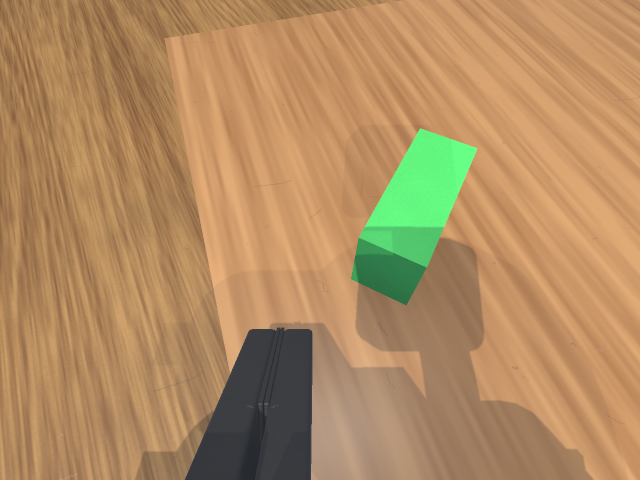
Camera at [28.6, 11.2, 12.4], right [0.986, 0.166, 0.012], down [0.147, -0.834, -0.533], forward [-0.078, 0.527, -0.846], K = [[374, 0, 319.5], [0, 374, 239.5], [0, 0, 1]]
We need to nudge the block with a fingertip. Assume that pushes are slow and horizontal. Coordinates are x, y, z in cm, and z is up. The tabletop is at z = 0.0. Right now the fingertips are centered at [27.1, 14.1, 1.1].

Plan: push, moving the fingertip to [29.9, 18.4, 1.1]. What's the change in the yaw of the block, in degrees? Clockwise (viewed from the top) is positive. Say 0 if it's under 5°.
0
